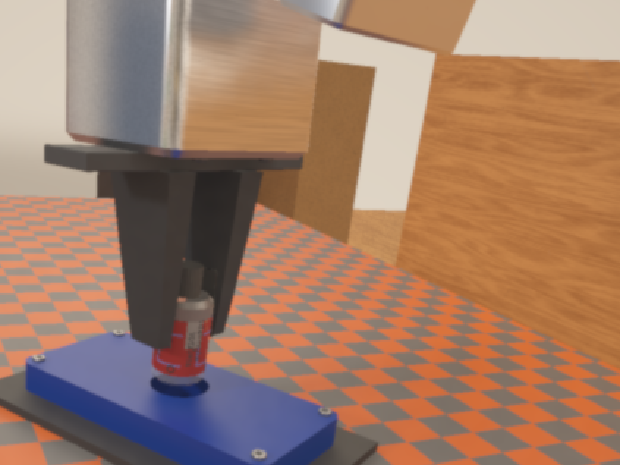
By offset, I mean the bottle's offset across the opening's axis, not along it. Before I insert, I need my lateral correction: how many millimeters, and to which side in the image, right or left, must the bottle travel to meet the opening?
1.2 mm, right

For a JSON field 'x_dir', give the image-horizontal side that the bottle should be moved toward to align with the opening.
right

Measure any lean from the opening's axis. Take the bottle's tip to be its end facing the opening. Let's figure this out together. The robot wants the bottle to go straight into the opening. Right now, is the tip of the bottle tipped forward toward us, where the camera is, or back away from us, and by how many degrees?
Back away from us, 3 degrees.

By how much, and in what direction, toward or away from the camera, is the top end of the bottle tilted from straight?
3° toward the camera

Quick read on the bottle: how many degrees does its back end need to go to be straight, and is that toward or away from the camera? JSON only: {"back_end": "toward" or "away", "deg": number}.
{"back_end": "away", "deg": 3}
